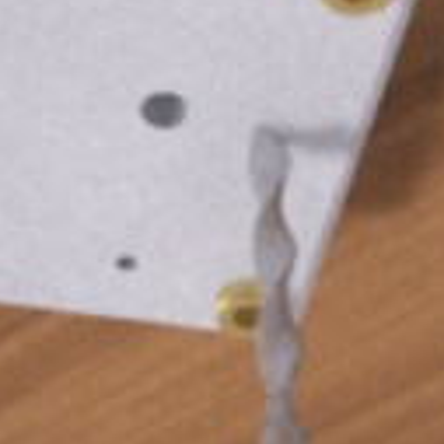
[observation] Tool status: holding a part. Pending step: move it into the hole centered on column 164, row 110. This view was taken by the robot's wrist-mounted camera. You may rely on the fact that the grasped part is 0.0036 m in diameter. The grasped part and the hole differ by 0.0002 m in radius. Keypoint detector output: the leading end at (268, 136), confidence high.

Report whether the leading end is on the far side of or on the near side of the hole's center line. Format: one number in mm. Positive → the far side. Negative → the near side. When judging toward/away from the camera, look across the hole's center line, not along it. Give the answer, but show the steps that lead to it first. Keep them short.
Leading end at (268, 136), hole at (164, 110)
Gap along the axis ≈ 0.3 mm
Pushed straight in, it lands at (268, 134)
Its miss has a component of 26.3 px to the far side
Scale that way ≈ 9.22 px/mm
Offset = 26.3 / 9.22 = 2.9 mm
Answer: +2.9
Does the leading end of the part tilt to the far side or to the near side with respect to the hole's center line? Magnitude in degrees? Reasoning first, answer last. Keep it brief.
If it were straight, the part would be seen about 42° from end-on
It's seen about 47° from end-on
Its back end leans 47 - 42 = 5° to the far side, so its leading end points to the near side
Answer: 5 degrees to the near side
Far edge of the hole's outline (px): (165, 128)
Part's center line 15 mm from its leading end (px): (276, 281)
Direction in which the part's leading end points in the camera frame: [-0.04, -0.78, 0.63]
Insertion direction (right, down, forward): [-0.03, -0.72, 0.70]
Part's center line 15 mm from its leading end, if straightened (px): (276, 270)
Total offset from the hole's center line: 8.9 mm
